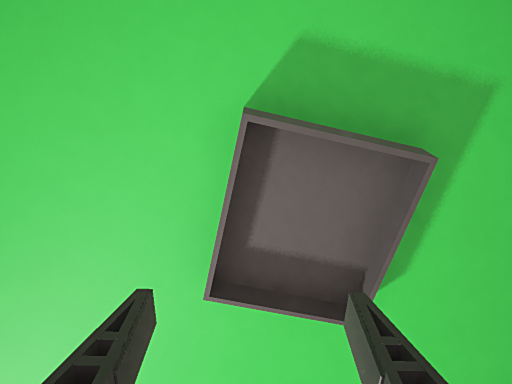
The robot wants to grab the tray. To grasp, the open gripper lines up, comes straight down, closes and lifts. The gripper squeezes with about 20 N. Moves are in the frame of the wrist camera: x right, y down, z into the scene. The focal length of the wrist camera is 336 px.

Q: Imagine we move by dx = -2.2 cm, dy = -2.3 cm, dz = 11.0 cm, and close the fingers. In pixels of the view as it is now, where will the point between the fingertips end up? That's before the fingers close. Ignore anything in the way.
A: (221, 217)

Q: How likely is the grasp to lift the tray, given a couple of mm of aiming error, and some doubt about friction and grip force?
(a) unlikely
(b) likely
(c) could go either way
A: b

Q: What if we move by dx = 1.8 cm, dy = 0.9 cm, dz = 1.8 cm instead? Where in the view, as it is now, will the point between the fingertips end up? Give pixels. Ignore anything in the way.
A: (295, 314)

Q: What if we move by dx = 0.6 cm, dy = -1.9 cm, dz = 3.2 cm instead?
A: (265, 240)

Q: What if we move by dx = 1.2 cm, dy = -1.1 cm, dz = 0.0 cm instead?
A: (284, 276)

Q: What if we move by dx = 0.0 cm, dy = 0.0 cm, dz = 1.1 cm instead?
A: (251, 298)

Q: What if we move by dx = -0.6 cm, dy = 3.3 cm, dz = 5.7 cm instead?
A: (240, 332)

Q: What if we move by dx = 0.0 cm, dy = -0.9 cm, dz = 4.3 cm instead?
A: (252, 258)

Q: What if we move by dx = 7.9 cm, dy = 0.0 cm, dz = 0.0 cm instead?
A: (476, 307)

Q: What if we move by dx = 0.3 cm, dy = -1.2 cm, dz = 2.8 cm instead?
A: (258, 258)
